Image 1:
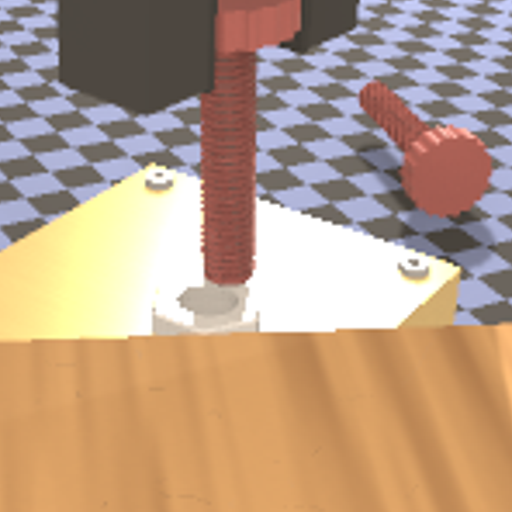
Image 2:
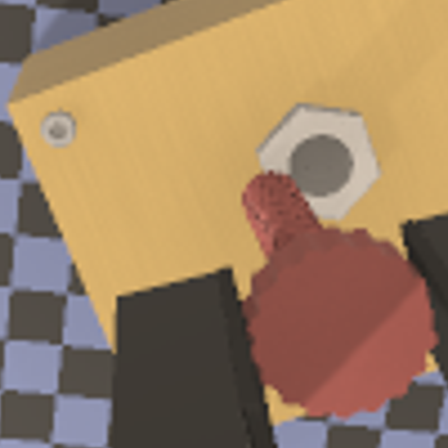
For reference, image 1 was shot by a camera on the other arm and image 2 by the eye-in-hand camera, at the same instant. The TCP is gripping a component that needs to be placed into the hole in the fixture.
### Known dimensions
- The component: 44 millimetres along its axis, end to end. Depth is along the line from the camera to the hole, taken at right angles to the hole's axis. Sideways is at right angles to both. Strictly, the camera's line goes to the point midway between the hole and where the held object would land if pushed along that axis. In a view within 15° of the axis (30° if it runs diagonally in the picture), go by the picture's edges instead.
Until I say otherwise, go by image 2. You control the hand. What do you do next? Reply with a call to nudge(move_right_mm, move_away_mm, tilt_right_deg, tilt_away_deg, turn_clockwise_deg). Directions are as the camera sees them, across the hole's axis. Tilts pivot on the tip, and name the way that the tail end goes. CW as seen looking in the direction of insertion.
nudge(7.9, -1.4, -3, 0, 0)
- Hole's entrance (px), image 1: [207, 300]
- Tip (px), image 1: [228, 272]
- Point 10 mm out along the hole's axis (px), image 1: [209, 237]
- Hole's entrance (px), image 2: [320, 166]
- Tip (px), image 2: [270, 197]
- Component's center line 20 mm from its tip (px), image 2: [298, 249]
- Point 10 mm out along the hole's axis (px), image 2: [332, 189]
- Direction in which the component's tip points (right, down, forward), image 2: [-0.06, -0.29, 0.95]
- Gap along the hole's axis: 0.4 mm
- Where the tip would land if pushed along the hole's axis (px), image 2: [269, 196]
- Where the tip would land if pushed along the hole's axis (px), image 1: [228, 274]

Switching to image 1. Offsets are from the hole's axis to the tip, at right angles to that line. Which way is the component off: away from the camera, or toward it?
away

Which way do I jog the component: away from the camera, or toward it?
toward
